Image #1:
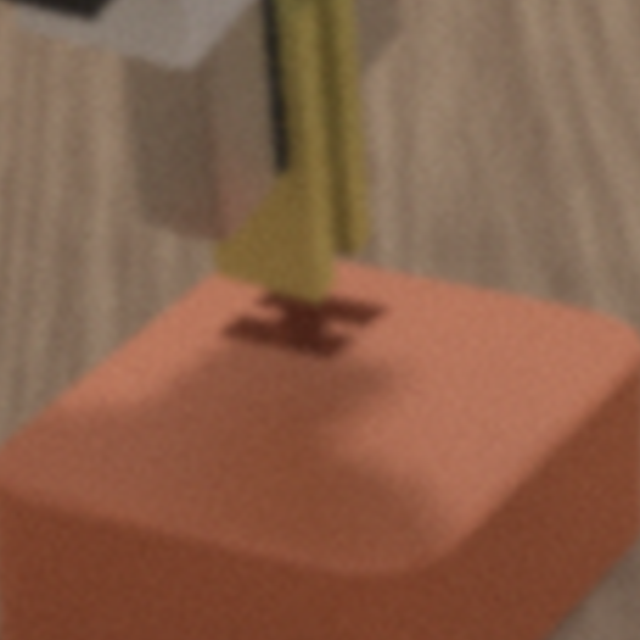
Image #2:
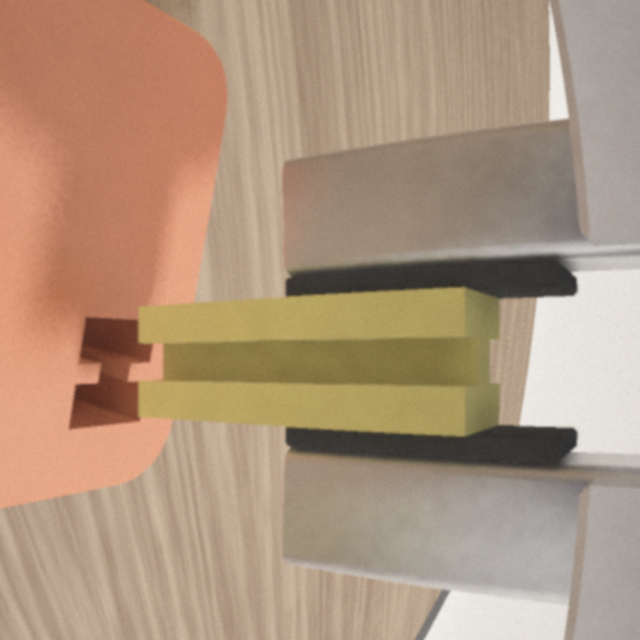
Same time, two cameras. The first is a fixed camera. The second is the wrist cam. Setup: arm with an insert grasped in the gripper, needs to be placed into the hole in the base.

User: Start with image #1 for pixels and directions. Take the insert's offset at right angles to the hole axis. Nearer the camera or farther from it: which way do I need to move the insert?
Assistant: Farther from it.
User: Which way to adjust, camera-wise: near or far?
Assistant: Far.
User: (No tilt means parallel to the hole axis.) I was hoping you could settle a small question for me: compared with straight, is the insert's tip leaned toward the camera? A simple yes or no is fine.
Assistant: No
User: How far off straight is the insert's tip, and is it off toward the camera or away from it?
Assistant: 13.1°, away from the camera
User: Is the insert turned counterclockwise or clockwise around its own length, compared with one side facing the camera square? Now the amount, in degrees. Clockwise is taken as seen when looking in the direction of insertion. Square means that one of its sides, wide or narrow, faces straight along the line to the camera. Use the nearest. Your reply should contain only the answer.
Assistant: Clockwise, 30.2 degrees
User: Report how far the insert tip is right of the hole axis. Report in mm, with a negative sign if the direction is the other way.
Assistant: -0.9
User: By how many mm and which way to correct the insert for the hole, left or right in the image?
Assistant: 0.9 mm right
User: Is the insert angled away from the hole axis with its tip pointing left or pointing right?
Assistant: Right
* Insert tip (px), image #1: [293, 256]
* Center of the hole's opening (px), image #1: [303, 321]
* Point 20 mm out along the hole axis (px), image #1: [298, 167]
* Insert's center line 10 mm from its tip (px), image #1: [287, 188]
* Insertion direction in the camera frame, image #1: [0.06, 0.90, 0.43]
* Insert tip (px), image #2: [174, 361]
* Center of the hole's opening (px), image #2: [114, 372]
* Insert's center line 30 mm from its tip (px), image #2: [394, 361]
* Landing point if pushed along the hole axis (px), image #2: [113, 345]
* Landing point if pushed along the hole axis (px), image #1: [296, 336]
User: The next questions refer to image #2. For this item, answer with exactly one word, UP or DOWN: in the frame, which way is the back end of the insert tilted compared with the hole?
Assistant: UP
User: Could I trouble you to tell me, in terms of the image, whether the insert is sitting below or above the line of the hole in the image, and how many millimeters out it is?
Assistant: Above, 3.6 mm
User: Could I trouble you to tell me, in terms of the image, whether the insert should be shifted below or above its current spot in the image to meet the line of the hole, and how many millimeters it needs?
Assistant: Below, 3.6 mm
